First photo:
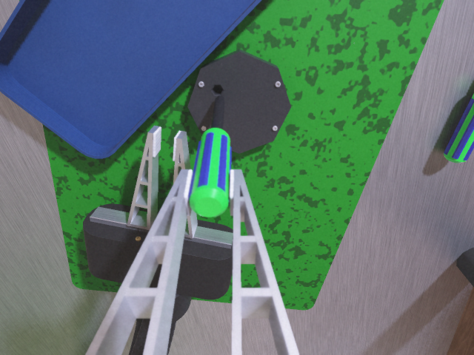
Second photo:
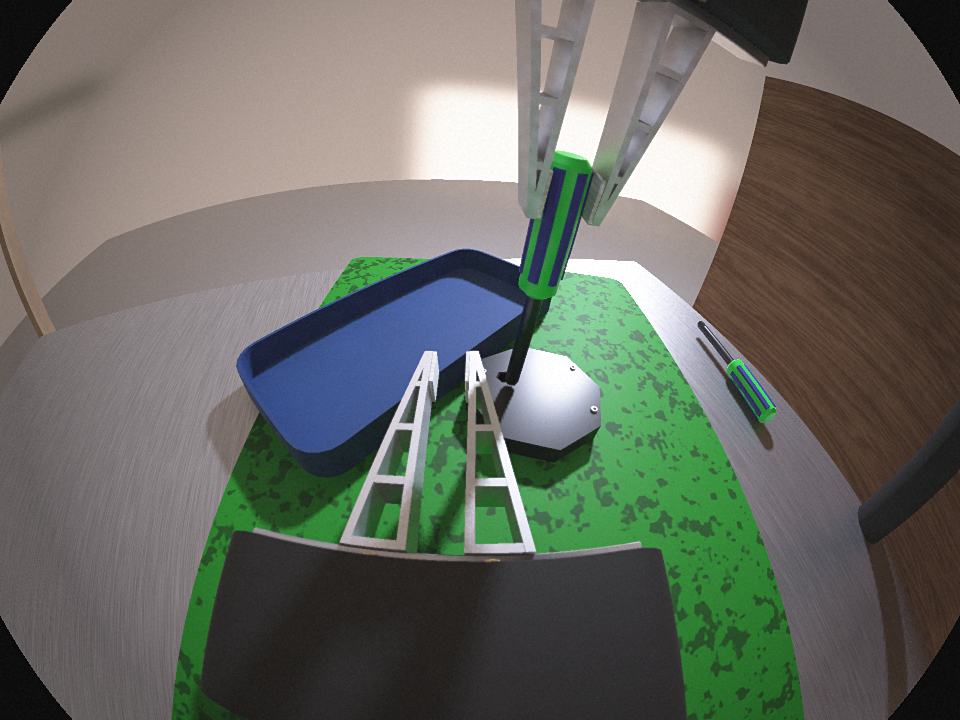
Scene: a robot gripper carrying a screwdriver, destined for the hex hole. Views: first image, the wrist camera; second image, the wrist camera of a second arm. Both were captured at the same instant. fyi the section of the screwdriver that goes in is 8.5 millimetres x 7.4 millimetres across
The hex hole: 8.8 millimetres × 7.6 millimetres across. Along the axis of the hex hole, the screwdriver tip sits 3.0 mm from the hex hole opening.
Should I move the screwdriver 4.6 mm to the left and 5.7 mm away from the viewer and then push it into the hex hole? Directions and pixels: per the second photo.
Not yet. Tilt the screwdriver's rear end 2.2° to the left and 5.2° away from the viewer, pivoting on its tip. Roll it 20.1° anticlockwise, as seen from its rear end. Then make that move, and slide it straight in.
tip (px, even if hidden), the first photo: [220, 99]
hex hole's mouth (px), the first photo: [217, 90]
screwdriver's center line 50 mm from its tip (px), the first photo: [217, 127]
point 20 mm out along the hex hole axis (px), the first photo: [215, 97]
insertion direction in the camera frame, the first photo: [0.00, -0.51, 0.86]
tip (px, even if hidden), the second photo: [511, 381]
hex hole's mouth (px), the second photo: [504, 376]
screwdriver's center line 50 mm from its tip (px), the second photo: [529, 318]
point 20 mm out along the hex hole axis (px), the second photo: [509, 352]
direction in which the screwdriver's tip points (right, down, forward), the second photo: [-0.12, 0.69, 0.72]
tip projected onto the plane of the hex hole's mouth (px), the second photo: [510, 384]
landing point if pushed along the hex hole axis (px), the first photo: [220, 98]
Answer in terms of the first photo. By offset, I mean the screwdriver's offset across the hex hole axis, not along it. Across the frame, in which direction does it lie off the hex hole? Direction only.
right
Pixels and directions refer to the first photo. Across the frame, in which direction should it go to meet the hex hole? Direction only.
left
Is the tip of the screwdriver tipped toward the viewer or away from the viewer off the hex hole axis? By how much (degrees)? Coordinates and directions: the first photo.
toward, 5.5°
